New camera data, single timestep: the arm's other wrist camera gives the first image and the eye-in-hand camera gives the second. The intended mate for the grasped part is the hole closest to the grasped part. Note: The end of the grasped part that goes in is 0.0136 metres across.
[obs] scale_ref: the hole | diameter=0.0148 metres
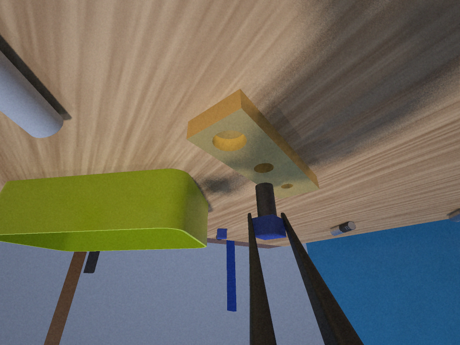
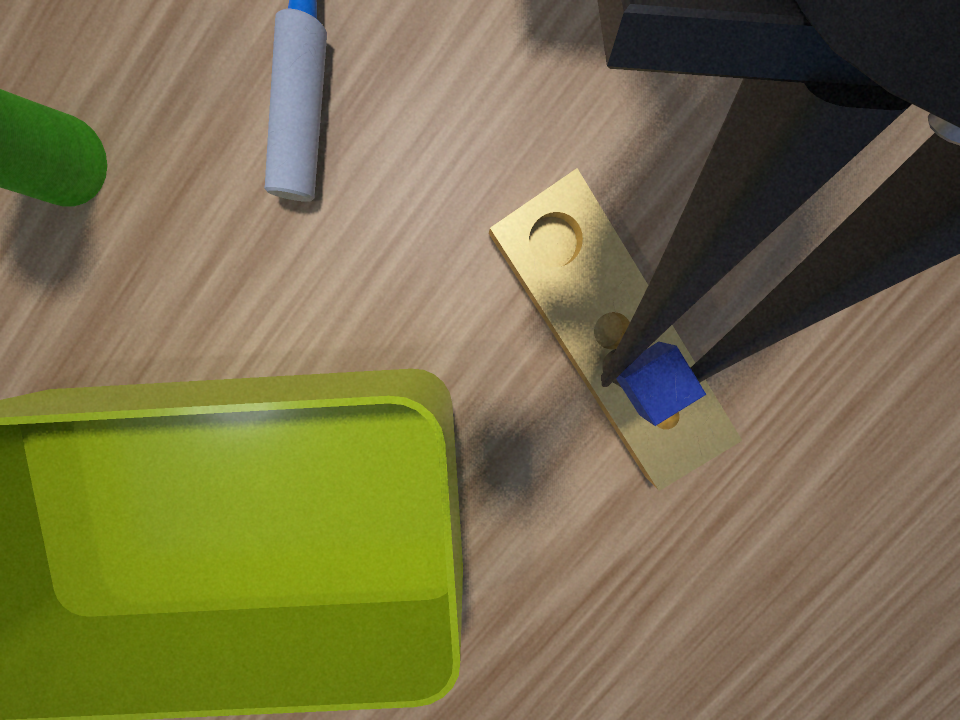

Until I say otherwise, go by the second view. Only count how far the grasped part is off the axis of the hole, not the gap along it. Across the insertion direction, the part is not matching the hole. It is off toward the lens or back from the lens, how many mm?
Back from the lens, 4.4 mm.
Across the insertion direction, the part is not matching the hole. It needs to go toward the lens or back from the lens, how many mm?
Toward the lens, 4.4 mm.
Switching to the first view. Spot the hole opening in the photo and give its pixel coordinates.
(263, 168)
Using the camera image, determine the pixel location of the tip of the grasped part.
(264, 186)
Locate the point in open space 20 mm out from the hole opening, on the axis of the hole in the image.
(266, 193)
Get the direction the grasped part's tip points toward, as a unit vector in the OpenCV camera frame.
[0.00, -0.88, 0.48]
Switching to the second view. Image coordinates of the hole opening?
(612, 330)
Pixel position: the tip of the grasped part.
(620, 365)
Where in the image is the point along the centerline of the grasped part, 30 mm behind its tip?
(654, 381)
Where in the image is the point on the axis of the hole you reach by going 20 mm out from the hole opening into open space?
(631, 335)
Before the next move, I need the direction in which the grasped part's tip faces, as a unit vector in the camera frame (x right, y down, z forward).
[0.01, -0.13, 0.99]
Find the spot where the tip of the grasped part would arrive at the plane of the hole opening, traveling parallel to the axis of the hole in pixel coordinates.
(612, 362)
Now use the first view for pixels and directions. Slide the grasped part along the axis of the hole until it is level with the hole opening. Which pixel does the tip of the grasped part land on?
(262, 175)
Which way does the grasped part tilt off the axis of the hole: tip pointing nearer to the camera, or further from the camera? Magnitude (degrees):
Further, 0.1°
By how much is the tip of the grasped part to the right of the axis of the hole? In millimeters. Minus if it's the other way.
-1.3
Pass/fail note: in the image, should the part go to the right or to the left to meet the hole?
To the right
